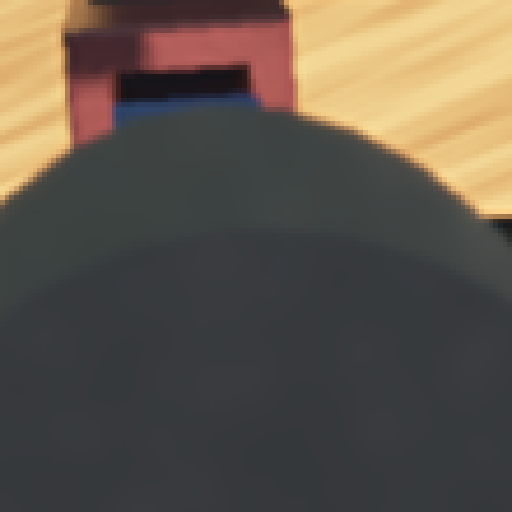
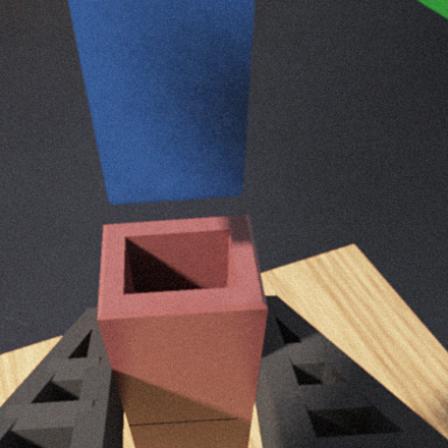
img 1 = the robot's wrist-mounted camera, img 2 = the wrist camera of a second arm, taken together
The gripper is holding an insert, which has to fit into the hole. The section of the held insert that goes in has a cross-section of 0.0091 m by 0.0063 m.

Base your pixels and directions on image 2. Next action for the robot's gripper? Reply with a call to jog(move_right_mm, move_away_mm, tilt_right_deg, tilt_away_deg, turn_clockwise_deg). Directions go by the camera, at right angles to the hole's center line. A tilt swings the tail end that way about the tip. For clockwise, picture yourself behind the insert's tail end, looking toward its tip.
jog(-0.1, 0.1, 0, 0, 0)
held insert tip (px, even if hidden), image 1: (193, 202)
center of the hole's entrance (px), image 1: (187, 167)
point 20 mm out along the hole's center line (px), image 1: (196, 253)
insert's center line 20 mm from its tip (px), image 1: (206, 306)
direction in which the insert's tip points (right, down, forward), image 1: [-0.02, -0.19, 0.98]
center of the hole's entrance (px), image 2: (178, 260)
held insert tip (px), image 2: (174, 172)
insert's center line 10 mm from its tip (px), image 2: (164, 35)
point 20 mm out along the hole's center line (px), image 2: (162, 28)
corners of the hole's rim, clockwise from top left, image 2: (124, 236), (229, 229), (238, 286), (123, 294)
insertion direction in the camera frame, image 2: [0.06, 0.64, 0.76]
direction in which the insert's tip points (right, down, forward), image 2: [0.06, 0.64, 0.76]
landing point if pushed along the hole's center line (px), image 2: (180, 261)
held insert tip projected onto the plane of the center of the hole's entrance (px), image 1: (189, 165)
